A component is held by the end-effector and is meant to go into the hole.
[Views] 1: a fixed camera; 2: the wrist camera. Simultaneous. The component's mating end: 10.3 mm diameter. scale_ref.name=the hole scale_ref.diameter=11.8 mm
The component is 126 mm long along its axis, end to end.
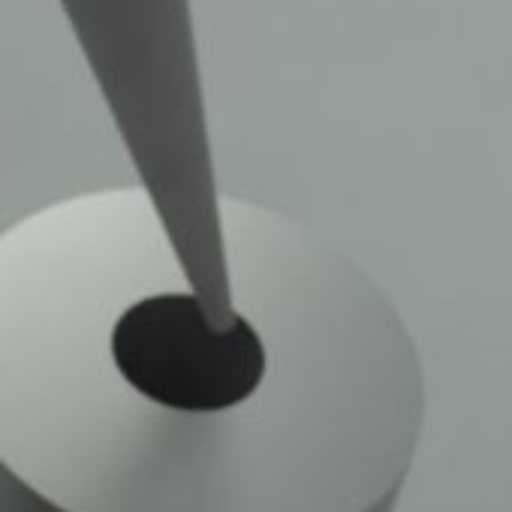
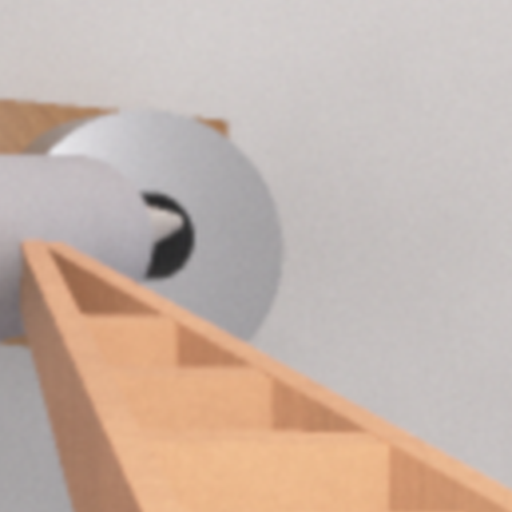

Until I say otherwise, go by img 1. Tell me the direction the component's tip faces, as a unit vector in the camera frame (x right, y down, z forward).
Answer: [0.13, 0.48, 0.87]
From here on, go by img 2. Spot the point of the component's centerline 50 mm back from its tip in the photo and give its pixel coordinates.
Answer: [79, 234]
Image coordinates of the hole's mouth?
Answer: [151, 235]
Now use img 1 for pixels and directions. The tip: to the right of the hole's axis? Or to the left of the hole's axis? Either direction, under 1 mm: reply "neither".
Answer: right
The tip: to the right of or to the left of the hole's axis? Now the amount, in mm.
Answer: right, 2 mm
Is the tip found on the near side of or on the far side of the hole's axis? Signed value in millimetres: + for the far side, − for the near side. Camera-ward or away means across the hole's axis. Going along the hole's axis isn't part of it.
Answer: 3
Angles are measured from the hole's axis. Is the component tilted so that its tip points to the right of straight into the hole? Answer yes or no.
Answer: yes
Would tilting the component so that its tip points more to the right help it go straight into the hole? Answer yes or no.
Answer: no
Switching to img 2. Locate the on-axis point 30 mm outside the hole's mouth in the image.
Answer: [185, 245]
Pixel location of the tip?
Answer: [175, 221]
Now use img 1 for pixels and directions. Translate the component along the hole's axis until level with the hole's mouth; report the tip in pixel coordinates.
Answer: [220, 326]
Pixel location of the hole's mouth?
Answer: [188, 351]
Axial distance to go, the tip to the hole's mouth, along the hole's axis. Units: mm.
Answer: 1 mm
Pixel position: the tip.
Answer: [221, 322]
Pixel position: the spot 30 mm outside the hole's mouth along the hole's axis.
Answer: [263, 59]
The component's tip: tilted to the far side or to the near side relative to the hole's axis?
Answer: far side
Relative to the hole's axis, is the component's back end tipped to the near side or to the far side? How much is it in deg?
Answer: near side, 11°
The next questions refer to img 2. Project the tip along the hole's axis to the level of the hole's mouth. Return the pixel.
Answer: [174, 221]
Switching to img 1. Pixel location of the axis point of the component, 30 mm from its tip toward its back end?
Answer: [146, 67]
